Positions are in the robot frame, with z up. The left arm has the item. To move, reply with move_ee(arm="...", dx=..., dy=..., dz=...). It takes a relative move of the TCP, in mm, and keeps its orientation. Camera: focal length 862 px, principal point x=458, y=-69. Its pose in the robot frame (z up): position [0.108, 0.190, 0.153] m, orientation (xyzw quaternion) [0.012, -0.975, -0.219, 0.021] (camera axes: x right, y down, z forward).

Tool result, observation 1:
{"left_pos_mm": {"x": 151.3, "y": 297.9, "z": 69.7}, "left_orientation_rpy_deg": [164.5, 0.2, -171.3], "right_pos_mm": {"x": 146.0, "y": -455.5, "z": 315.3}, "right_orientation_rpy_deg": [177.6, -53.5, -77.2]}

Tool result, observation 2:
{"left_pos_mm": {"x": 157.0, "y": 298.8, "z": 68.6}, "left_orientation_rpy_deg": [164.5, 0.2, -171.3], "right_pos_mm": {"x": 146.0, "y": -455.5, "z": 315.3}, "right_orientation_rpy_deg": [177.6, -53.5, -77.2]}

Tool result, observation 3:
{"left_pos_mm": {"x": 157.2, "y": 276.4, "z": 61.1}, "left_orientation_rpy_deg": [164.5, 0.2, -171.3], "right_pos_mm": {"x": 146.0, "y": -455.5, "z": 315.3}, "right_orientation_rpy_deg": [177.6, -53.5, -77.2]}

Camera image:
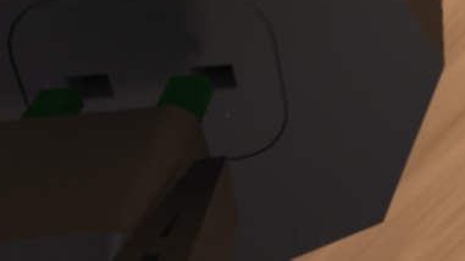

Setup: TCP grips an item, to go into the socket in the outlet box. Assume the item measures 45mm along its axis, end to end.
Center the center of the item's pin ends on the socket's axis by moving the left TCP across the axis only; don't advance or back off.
move_ee(arm="left", dx=-0.9, dy=4.8, dz=0.0)
